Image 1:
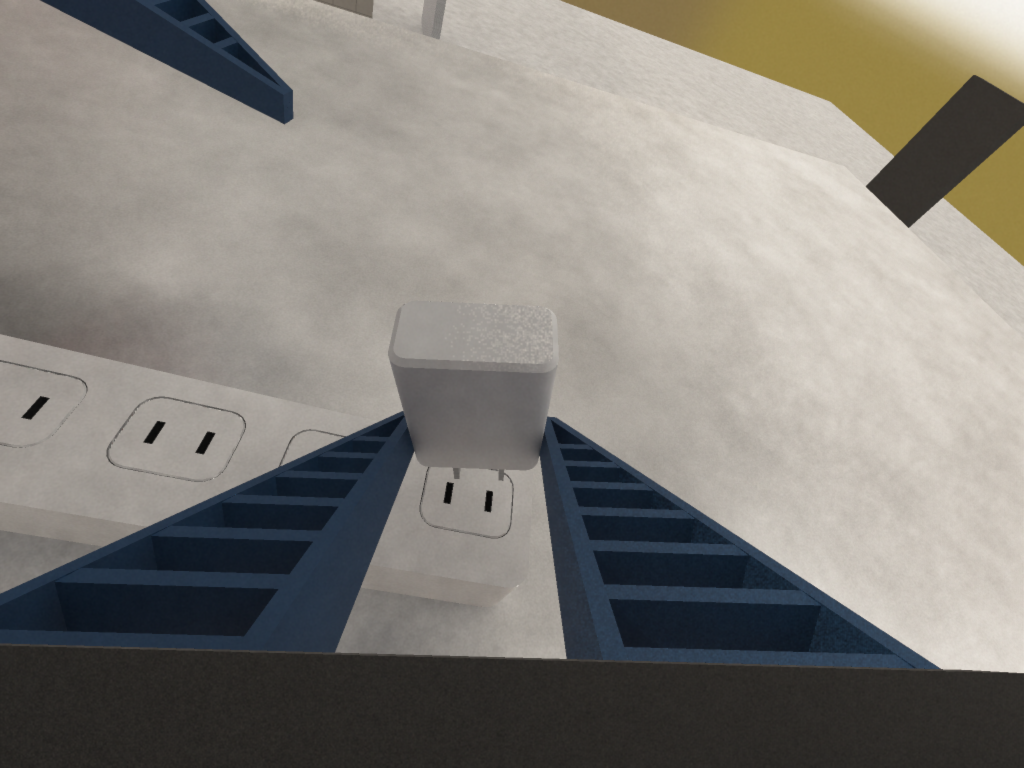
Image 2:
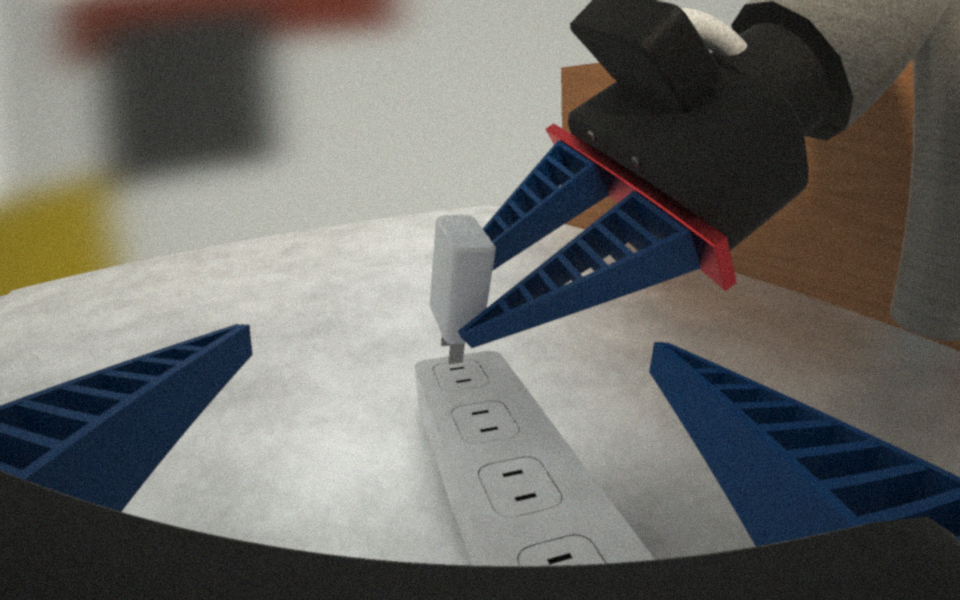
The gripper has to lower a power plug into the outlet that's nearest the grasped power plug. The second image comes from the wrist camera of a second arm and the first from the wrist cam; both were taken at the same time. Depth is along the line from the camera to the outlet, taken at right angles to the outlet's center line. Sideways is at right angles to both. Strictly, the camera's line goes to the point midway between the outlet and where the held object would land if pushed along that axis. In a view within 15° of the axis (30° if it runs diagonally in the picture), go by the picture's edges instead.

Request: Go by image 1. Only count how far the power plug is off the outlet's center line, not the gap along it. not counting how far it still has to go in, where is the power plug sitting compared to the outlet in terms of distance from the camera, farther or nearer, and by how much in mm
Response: farther, 3 mm
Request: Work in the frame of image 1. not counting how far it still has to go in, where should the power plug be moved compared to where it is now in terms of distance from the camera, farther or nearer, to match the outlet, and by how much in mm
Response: nearer, 3 mm
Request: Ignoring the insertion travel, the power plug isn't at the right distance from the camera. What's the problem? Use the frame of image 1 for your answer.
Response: It's too far from the camera.
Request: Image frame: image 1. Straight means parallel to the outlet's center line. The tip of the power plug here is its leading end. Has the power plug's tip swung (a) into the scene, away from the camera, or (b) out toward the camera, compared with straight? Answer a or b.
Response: a
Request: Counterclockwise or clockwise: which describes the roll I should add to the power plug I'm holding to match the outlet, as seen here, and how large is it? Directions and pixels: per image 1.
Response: Clockwise, 4°.
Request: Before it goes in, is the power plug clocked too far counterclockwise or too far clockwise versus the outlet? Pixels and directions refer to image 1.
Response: counterclockwise
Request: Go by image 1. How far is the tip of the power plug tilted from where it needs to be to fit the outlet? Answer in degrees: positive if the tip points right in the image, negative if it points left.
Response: +13°
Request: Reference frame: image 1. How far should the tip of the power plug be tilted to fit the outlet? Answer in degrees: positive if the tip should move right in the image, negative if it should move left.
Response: -13°
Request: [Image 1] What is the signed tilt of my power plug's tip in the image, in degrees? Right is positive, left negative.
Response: 13°
